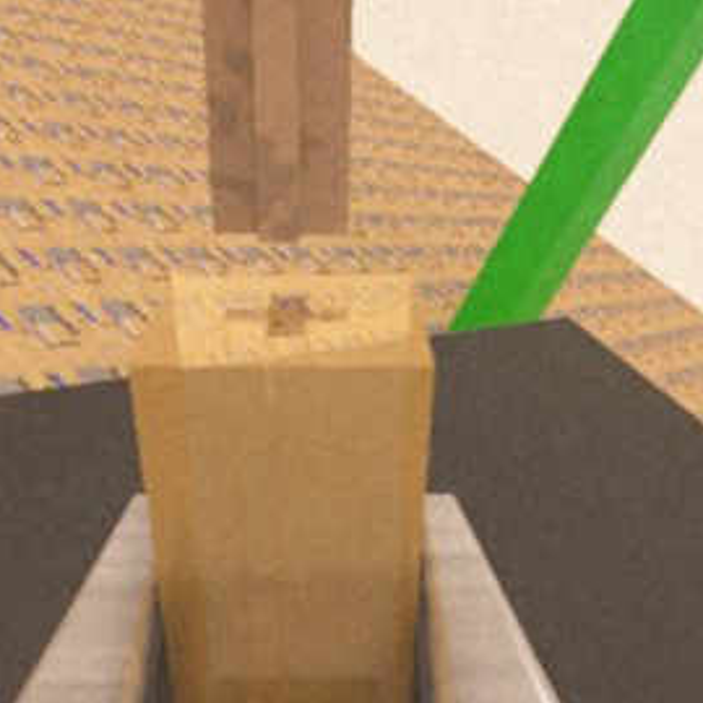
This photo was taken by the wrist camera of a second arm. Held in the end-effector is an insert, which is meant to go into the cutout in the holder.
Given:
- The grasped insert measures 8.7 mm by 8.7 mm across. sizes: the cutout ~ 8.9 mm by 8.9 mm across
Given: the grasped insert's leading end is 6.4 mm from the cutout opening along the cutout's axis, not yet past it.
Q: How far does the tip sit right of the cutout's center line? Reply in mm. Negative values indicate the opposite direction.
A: -0.2
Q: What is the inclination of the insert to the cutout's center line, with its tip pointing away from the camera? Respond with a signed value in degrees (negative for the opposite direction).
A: -5
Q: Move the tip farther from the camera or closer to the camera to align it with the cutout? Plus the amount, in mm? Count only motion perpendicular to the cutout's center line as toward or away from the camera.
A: 2.7 mm farther
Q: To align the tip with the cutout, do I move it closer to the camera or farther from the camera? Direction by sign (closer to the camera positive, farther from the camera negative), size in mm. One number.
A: -2.7
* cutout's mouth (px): (287, 315)
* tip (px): (281, 231)
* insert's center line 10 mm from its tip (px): (279, 51)
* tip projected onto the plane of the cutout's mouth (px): (284, 328)
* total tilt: 5°
